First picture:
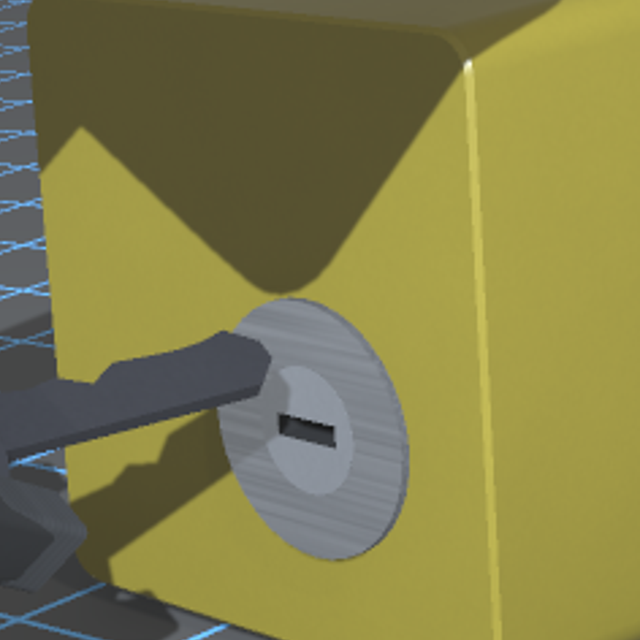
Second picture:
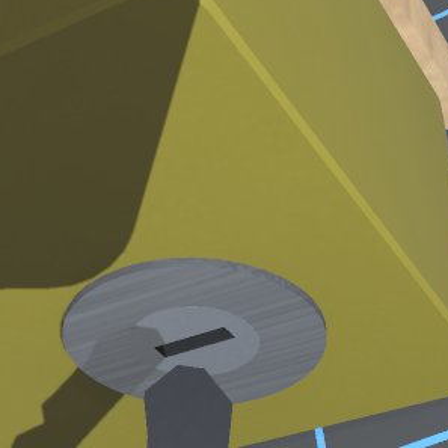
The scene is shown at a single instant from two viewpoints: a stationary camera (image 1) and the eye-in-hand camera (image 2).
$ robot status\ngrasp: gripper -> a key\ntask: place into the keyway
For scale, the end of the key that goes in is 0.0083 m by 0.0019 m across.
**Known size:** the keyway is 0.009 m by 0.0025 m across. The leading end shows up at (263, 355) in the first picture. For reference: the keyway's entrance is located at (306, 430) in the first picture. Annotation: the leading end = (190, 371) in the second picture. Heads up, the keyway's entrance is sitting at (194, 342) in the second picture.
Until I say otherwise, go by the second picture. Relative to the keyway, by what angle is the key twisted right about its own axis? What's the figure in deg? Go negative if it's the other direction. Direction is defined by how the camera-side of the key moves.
34
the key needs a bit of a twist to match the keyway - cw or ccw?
ccw
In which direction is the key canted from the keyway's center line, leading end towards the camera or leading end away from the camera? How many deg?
Towards, 3°
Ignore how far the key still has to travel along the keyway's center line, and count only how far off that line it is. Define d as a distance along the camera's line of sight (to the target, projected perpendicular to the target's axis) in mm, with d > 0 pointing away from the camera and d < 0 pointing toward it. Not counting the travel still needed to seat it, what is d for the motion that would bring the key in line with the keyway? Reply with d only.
14
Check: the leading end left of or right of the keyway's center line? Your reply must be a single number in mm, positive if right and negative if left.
0
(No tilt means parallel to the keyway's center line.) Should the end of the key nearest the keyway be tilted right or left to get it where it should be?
left
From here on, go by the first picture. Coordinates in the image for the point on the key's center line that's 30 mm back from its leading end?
(15, 419)
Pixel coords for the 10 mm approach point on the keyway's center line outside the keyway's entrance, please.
(236, 453)
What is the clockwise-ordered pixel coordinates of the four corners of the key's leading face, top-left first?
(259, 340), (272, 357), (267, 370), (254, 353)
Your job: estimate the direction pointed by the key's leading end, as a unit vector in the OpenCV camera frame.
[0.89, -0.24, 0.38]
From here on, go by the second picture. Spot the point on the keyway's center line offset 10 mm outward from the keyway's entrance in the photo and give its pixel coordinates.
(191, 428)
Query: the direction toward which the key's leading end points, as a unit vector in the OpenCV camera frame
[0.12, -0.74, 0.66]
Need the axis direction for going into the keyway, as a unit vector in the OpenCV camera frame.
[0.03, -0.72, 0.70]
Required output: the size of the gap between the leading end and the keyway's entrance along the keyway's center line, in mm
12 mm
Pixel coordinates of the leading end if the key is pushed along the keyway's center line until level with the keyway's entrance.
(193, 266)
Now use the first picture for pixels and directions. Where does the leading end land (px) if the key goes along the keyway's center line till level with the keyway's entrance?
(346, 329)
